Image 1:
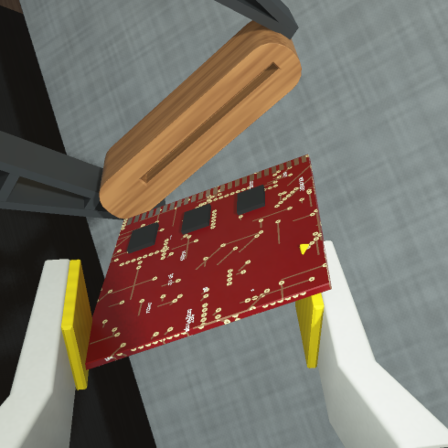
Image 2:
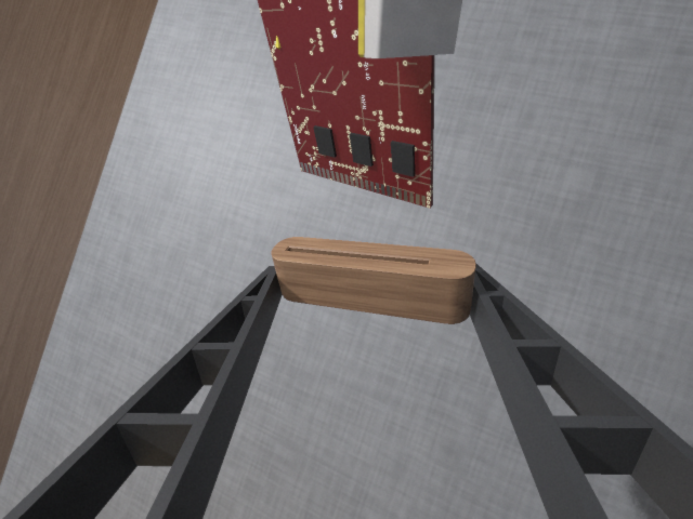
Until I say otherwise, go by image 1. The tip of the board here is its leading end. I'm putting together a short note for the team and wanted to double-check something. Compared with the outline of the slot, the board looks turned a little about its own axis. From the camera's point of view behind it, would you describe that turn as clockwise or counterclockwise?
Clockwise
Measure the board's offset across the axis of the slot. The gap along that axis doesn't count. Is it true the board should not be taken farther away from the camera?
Yes
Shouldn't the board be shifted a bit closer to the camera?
Yes
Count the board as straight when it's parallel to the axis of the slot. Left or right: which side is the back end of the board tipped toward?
Left
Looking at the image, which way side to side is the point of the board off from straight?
Right
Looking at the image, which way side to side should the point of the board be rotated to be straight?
Left
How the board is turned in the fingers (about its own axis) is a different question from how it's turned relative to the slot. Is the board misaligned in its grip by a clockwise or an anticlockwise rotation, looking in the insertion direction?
Anticlockwise
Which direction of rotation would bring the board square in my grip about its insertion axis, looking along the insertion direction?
Clockwise
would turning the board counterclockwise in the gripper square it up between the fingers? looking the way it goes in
no
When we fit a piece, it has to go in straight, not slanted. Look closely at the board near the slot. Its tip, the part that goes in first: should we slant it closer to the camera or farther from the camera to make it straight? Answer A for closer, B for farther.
A
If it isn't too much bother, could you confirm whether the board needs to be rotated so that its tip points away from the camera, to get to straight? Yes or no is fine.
No
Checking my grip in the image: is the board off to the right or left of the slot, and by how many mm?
Right, 0.8 mm
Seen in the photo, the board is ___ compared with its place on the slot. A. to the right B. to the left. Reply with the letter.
A
